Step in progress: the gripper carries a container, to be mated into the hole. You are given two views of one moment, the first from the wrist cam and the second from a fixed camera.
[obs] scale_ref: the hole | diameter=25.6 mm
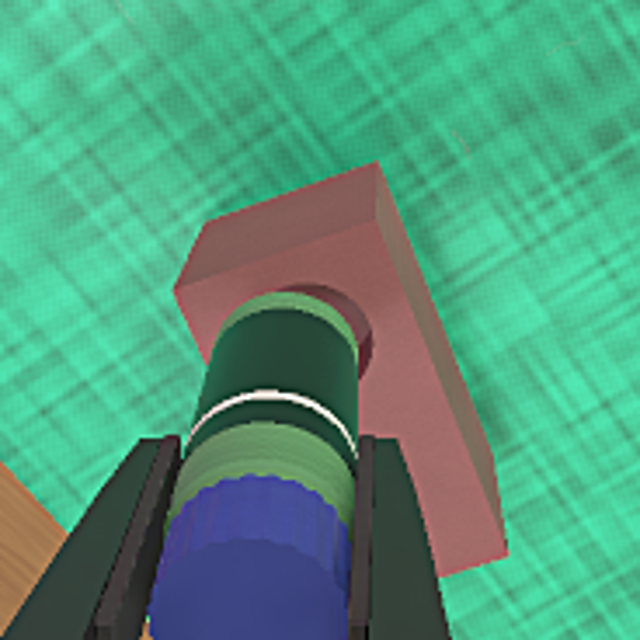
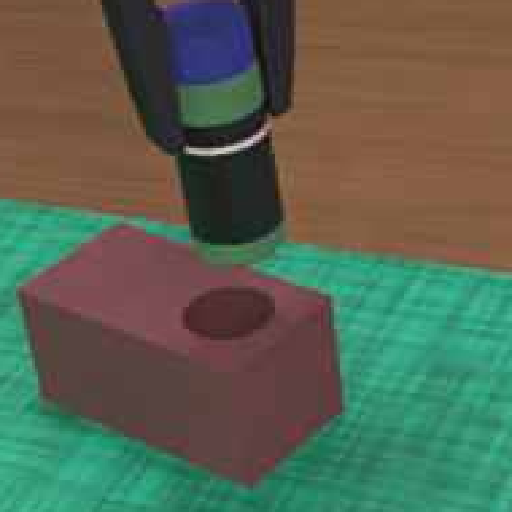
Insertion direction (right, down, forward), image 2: [0.07, 0.80, 0.60]
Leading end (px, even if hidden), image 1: (286, 352)
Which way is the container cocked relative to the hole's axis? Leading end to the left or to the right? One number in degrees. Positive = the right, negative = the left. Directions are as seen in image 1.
-2
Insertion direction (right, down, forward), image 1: [0.00, -0.29, 0.96]
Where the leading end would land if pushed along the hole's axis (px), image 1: (299, 291)
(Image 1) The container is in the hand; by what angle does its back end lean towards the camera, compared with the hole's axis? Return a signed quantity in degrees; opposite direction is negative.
-1
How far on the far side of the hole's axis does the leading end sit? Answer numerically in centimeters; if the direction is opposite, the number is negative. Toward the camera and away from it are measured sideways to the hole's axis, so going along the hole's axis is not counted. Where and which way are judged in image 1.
-1.1
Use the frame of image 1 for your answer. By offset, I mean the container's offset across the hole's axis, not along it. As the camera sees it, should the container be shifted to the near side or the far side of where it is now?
the far side
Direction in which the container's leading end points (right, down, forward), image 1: [-0.03, -0.31, 0.95]
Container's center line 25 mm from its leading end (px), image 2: (225, 161)
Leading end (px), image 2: (241, 246)
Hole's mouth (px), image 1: (308, 343)
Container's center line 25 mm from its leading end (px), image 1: (275, 433)
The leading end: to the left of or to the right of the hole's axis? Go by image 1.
Left
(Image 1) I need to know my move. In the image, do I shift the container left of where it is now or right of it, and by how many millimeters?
Right of it, 4 mm
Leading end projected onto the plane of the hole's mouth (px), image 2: (253, 328)
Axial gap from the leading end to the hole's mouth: 2.6 cm
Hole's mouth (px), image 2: (228, 312)
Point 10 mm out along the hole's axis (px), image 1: (304, 367)
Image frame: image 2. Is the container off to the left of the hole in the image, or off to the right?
It's off to the right.
